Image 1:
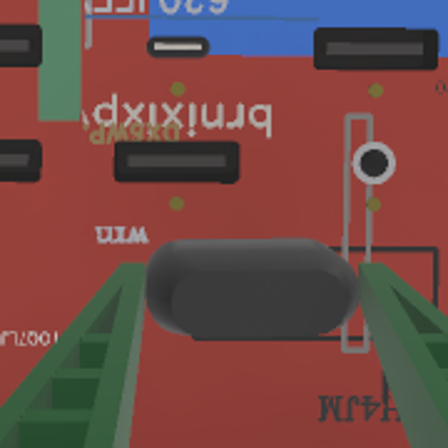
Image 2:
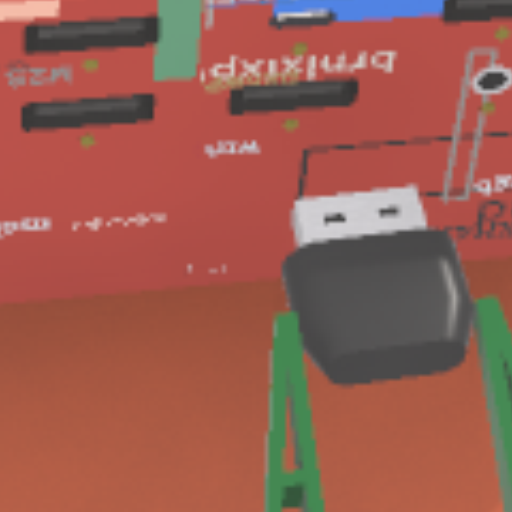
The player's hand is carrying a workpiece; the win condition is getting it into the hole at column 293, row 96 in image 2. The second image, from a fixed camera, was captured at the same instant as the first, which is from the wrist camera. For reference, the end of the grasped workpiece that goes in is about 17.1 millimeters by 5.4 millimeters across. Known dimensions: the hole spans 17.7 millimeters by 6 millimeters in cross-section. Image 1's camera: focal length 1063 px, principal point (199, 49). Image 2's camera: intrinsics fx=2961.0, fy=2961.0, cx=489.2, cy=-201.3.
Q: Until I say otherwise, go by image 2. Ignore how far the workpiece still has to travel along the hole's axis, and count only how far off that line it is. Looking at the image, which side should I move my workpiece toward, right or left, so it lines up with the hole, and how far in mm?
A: Left, 5.1 mm

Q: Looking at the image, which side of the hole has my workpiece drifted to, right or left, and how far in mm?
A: Right, 5.1 mm

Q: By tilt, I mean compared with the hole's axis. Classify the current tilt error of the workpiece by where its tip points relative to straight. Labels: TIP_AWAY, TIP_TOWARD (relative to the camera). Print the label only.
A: TIP_AWAY

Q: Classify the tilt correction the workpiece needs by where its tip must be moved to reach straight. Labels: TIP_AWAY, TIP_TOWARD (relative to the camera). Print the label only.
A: TIP_TOWARD

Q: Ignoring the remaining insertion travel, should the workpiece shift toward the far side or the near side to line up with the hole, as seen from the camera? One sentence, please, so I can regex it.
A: It should shift toward the near side.

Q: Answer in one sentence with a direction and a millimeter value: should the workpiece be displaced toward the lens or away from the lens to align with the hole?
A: It should be displaced 13.0 mm toward the lens.

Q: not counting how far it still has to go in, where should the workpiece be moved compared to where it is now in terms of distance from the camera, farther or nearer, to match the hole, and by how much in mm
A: nearer, 13.0 mm

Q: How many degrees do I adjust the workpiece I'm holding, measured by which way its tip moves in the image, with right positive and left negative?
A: 3°

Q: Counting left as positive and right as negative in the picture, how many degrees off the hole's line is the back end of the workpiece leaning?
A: -3°

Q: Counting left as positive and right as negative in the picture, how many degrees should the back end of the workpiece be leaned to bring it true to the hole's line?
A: 3°
